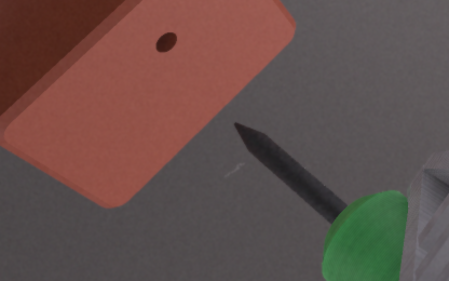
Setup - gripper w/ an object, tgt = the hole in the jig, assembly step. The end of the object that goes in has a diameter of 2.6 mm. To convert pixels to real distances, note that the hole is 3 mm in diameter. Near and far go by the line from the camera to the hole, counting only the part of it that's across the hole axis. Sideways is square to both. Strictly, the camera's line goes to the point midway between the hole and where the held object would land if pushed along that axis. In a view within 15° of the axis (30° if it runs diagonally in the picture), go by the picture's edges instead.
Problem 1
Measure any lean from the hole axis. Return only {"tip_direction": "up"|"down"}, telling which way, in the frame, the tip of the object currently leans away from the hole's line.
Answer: {"tip_direction": "down"}
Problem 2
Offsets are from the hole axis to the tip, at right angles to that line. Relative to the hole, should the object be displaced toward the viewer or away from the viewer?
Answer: Away from the viewer
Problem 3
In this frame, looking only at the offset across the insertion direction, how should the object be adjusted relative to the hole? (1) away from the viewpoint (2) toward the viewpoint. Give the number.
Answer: 1
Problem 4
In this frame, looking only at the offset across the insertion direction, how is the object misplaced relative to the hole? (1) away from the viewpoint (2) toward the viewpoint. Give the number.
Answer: 2
